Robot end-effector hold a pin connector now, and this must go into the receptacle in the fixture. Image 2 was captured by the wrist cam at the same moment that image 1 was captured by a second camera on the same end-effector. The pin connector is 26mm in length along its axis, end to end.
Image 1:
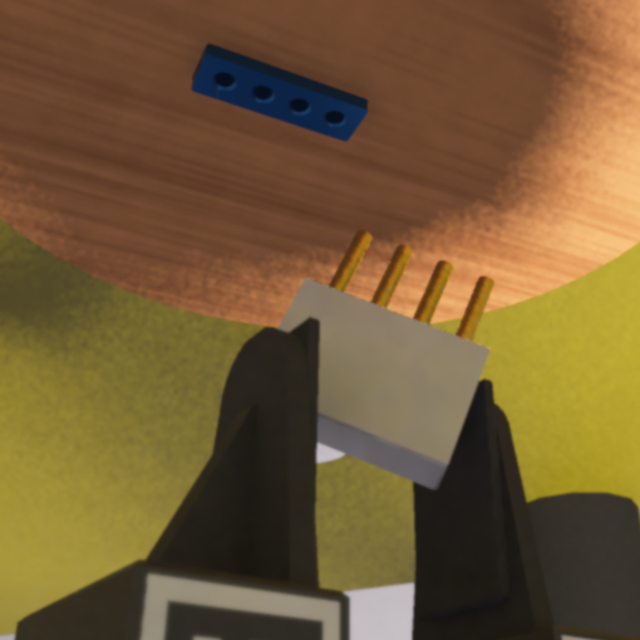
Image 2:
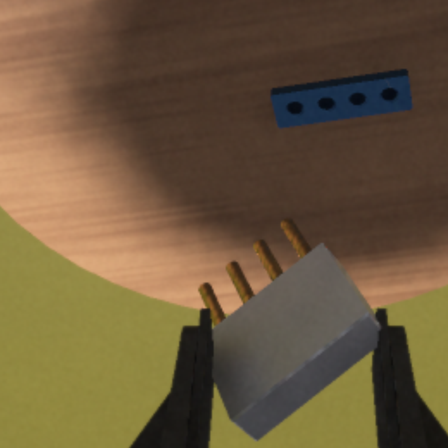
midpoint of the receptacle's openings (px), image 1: (281, 100)
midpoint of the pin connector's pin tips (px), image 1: (424, 258)
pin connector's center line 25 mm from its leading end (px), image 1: (344, 434)
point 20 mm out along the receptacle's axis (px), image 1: (273, 227)
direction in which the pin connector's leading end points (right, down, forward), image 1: [0.36, -0.76, 0.55]
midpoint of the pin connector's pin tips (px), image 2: (246, 255)
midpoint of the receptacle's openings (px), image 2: (341, 102)
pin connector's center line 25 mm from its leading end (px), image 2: (310, 375)
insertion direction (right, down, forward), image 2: [0.00, -0.60, 0.80]
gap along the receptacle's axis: 24 mm
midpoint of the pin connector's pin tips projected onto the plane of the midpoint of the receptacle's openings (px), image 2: (251, 150)
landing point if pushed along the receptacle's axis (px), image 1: (417, 104)

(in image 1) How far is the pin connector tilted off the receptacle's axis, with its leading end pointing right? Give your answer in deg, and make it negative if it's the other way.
21

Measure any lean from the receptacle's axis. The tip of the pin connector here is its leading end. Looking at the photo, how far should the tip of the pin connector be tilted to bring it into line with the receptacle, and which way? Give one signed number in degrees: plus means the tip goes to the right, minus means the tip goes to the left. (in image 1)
-21°

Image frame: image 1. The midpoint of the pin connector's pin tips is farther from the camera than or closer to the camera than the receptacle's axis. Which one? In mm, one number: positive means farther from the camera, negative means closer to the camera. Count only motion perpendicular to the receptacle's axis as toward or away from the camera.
0

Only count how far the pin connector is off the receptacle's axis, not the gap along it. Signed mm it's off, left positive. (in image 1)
-18 mm

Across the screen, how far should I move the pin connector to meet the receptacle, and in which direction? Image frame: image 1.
18 mm to the left

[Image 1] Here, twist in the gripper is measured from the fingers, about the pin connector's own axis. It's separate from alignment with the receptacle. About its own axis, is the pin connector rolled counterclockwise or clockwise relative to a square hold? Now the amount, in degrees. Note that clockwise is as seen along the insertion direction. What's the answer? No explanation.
counterclockwise, 33 degrees

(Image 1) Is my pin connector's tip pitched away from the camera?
Yes.

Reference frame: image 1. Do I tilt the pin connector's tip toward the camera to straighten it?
Yes.

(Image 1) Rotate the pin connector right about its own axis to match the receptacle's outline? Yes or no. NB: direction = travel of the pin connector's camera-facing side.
yes

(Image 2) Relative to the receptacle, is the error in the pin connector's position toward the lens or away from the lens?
Away from the lens

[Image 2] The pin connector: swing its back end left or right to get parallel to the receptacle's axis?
left
